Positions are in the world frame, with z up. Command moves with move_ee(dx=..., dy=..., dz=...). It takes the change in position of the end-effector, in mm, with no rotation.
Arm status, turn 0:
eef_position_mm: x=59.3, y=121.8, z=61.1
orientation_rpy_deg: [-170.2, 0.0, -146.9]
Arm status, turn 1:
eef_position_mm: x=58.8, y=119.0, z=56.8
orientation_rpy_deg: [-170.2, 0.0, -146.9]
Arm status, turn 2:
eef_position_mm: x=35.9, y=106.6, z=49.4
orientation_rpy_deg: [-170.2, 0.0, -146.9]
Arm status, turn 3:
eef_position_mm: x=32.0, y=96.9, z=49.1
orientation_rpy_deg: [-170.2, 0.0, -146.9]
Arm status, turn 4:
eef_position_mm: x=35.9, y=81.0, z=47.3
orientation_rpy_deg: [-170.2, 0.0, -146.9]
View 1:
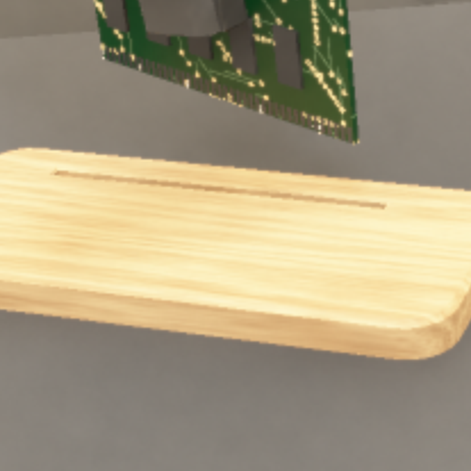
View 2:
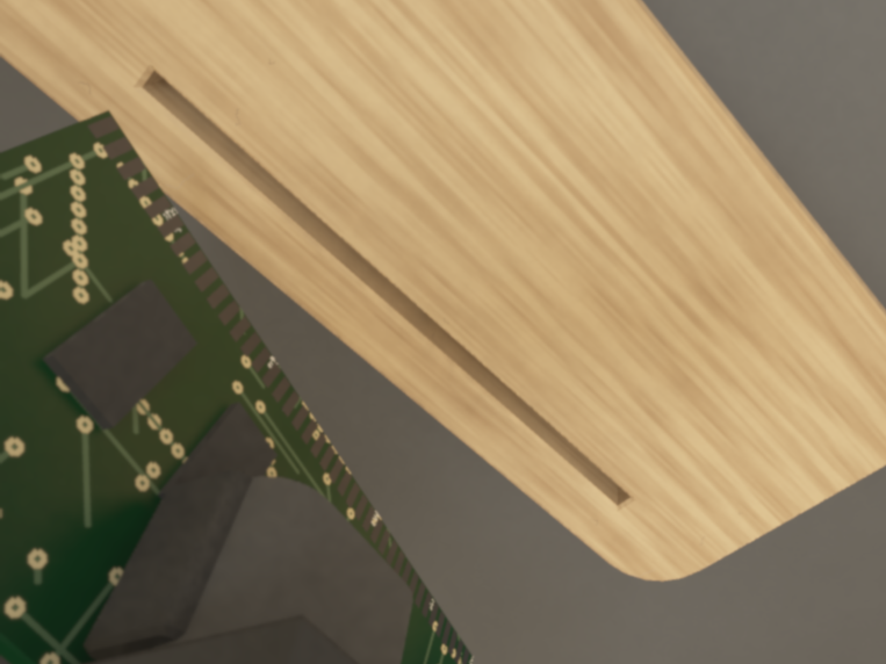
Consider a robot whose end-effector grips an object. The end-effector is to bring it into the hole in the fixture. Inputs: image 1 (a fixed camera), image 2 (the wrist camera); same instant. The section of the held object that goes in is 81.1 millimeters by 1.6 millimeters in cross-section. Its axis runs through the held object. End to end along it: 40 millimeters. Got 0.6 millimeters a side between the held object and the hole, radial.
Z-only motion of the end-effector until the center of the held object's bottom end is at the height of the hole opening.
move_ee(dx=0.0, dy=0.0, dz=-17.2)
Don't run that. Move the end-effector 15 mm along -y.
move_ee(dx=0.0, dy=-15.0, dz=0.0)
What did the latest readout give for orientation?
[-170.2, 0.0, -146.9]
